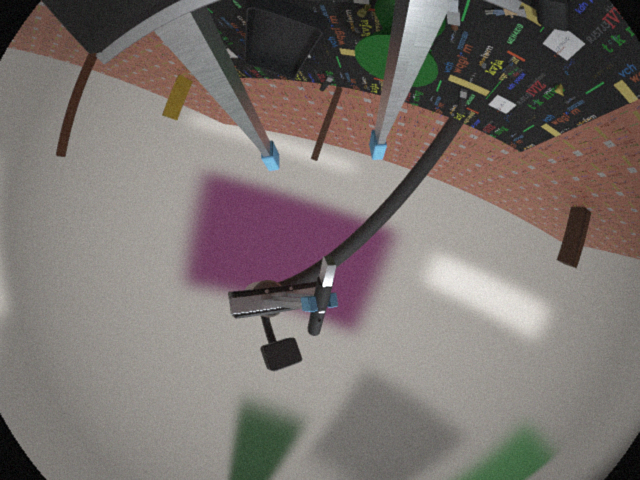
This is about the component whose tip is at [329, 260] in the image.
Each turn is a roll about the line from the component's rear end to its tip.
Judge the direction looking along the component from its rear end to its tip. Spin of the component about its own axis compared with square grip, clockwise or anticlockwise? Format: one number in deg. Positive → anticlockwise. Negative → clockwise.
13
